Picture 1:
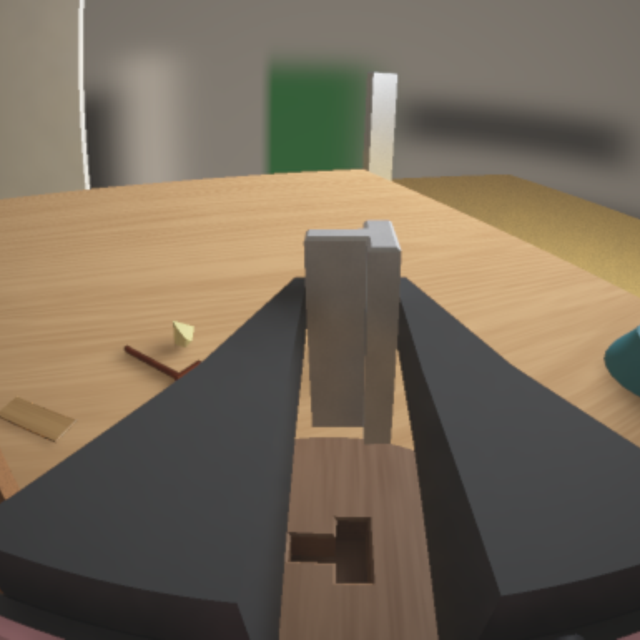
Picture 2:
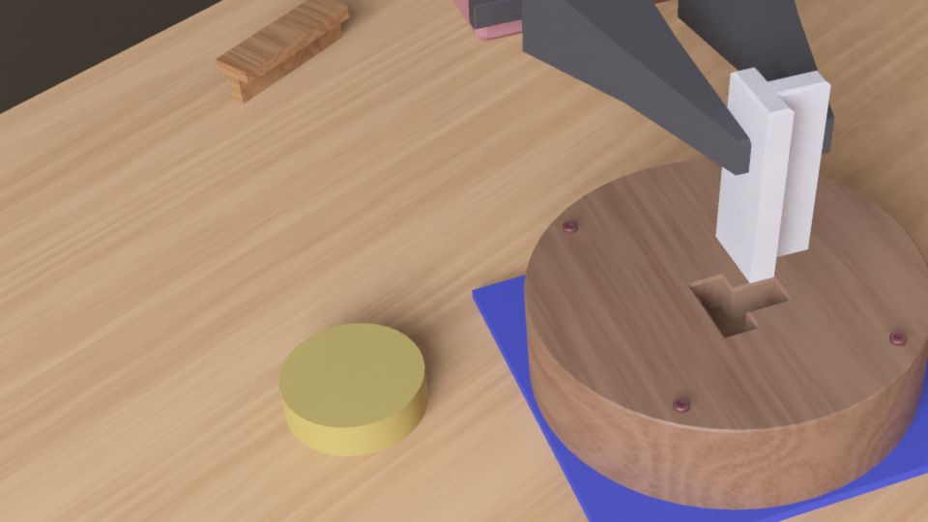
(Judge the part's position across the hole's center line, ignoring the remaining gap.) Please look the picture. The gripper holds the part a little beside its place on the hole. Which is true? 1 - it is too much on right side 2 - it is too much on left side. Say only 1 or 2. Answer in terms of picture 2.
1
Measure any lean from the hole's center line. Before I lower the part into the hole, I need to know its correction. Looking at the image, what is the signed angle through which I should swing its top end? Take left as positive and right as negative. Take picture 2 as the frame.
2.3°
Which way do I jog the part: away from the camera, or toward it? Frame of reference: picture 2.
away
